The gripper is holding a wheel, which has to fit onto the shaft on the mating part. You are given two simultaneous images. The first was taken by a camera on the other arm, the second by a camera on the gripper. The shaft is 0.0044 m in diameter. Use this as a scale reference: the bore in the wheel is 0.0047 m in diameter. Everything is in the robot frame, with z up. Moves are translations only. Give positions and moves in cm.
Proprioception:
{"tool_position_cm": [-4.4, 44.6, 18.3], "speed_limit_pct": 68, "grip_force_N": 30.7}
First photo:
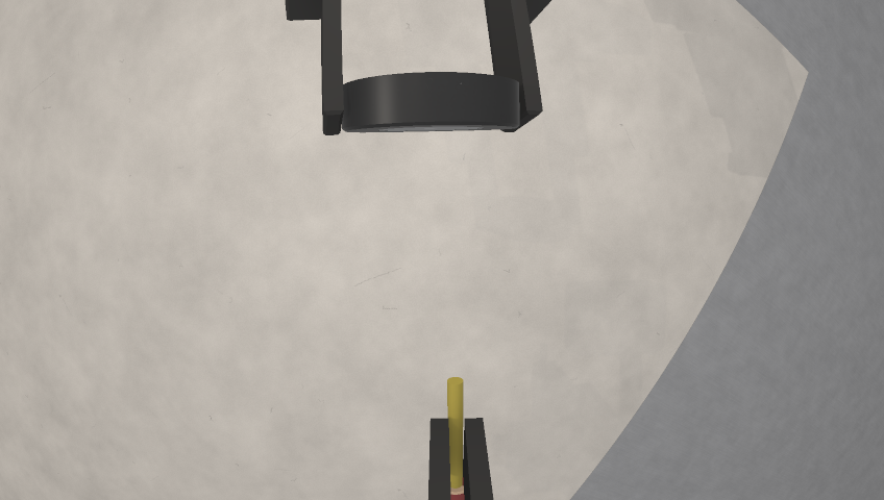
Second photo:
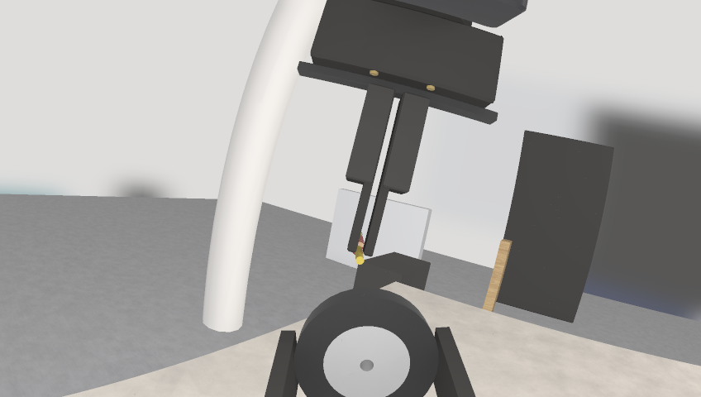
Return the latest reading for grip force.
30.7 N
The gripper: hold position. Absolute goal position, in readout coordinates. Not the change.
[-4.4, 44.6, 18.3]
